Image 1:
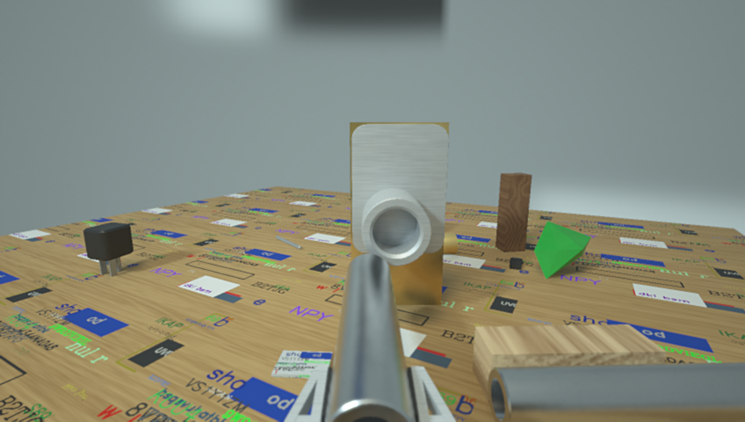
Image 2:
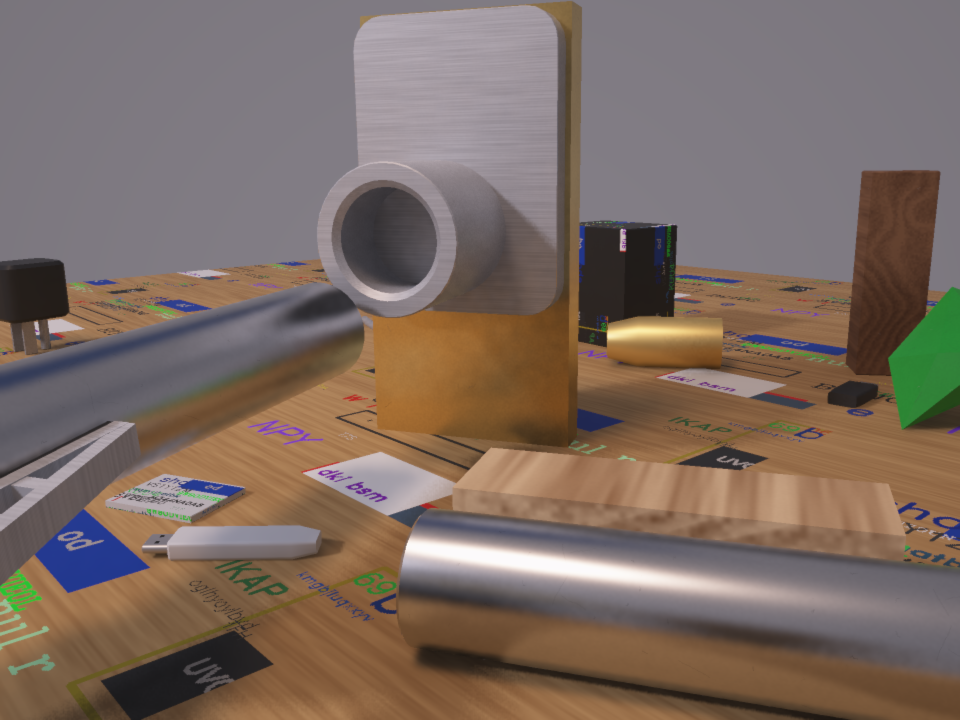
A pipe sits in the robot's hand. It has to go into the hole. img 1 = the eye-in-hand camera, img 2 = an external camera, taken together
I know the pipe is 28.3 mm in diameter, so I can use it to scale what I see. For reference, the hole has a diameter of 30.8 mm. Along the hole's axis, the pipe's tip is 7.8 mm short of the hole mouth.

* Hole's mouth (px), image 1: (396, 232)
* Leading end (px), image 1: (368, 274)
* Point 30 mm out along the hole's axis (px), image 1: (400, 246)
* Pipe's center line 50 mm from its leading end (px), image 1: (368, 311)
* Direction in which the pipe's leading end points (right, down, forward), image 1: [0.00, -0.21, 0.98]
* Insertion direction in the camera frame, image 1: [0.00, -0.21, 0.98]
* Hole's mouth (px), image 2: (384, 241)
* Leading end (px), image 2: (321, 330)
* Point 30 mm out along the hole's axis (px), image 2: (333, 252)
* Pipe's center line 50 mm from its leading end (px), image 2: (217, 368)
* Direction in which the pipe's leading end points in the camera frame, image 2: [0.33, -0.22, 0.92]
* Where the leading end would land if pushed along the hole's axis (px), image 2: (334, 325)
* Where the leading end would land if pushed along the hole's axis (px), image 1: (368, 270)

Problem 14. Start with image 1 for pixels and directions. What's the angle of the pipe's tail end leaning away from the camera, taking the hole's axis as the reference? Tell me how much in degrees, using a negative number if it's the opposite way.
0

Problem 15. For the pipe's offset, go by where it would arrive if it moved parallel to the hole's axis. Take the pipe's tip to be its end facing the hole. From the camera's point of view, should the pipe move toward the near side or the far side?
Toward the near side.
